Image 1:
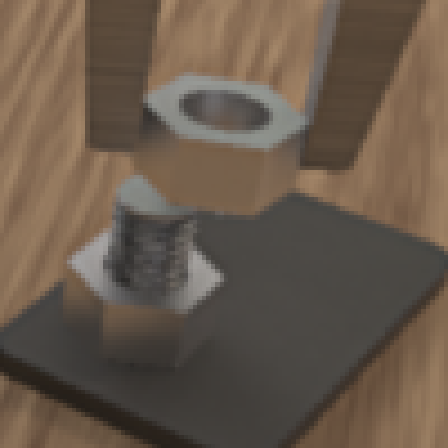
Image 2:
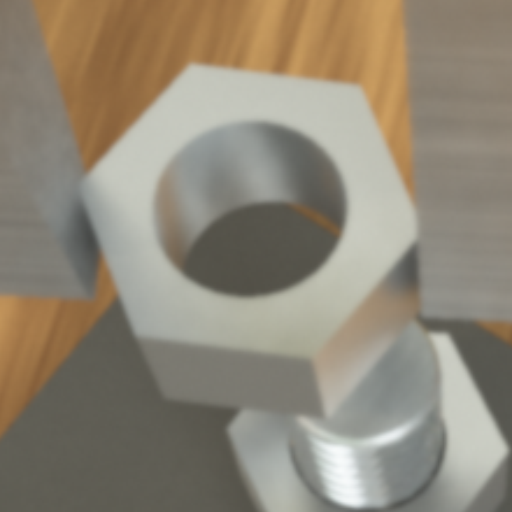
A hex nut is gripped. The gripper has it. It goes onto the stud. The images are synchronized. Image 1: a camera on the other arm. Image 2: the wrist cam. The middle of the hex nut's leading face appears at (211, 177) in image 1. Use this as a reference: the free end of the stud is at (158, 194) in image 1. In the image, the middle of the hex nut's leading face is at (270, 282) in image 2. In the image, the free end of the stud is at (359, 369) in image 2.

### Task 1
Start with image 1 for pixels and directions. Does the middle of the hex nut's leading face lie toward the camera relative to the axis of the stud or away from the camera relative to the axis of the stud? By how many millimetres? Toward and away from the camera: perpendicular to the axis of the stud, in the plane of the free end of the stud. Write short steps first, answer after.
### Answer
Image 1: bottom at (211, 177), stud at (158, 194)
Image 2: bottom at (270, 282), stud at (359, 369)
Let g be the gap along the axis, d the offset away from image 1's camera, and s the offset to the right in image 1
s ≈ 6.6 mm
In image 1 it looks 3.3 mm out along the axis: 0.86 g + 0.5 d - 0.01 s = 3.3
In image 2 it looks 6.5 mm out along the axis: 0.44 g - 0.86 d + 0.27 s = 6.5
Solving: g = 5.5 mm, d = -2.7 mm
Answer: toward, 2.7 mm
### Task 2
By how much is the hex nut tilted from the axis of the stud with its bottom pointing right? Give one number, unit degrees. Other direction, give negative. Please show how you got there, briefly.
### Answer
Bottom at (211, 177)
10 mm back along its center line: (225, 111)
If it were straight, that would be at (223, 112)
The difference has a component of 1.1 px right
At about 7.68 px/mm, that's 1.1 / 7.68 = 0.1 mm
Its upper end leans asin(0.1 / 10) = 1° that way, so its bottom points left
Answer: -1
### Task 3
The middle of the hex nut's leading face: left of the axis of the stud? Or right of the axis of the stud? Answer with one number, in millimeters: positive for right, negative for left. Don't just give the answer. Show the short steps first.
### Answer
Bottom at (211, 177), stud at (158, 194)
Gap along the axis ≈ 5.5 mm
Pushed straight on, it lands at (204, 211)
Its miss has a component of 48.3 px right
Scale that way ≈ 7.35 px/mm
Offset = 48.3 / 7.35 = 6.6 mm
Answer: +6.6
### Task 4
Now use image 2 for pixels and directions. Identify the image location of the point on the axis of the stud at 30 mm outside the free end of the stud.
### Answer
(331, 128)
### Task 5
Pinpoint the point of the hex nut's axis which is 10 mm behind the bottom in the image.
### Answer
(250, 209)
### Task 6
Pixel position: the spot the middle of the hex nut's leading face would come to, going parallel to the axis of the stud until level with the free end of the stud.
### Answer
(277, 319)
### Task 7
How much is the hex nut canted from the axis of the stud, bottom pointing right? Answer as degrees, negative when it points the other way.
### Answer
+1
